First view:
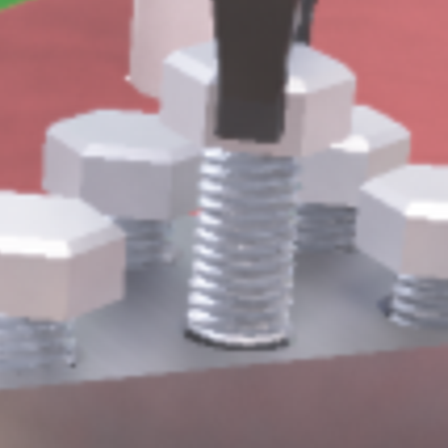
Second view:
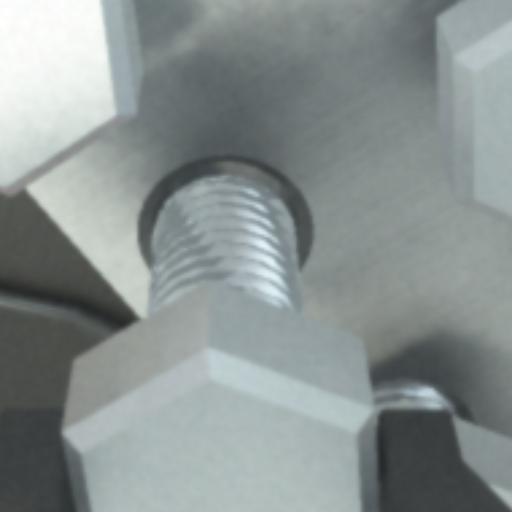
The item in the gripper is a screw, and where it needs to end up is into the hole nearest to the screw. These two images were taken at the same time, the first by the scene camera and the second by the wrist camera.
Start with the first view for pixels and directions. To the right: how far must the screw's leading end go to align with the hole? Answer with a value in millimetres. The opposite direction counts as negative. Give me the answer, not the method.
0.0
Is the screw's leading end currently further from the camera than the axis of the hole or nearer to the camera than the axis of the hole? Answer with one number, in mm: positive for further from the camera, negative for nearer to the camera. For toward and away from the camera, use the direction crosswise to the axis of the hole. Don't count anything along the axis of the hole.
-0.1
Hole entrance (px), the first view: (237, 330)
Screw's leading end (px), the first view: (237, 329)
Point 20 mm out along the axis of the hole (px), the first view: (246, 229)
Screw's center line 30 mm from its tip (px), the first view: (250, 178)
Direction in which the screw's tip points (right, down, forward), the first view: [-0.08, 0.94, 0.34]
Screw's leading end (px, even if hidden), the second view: (224, 234)
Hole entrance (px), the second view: (225, 234)
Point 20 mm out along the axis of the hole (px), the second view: (225, 316)
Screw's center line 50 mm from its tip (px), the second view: (225, 483)
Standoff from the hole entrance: 0.2 mm
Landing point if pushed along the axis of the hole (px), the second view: (224, 233)
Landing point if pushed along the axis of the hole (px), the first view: (237, 330)
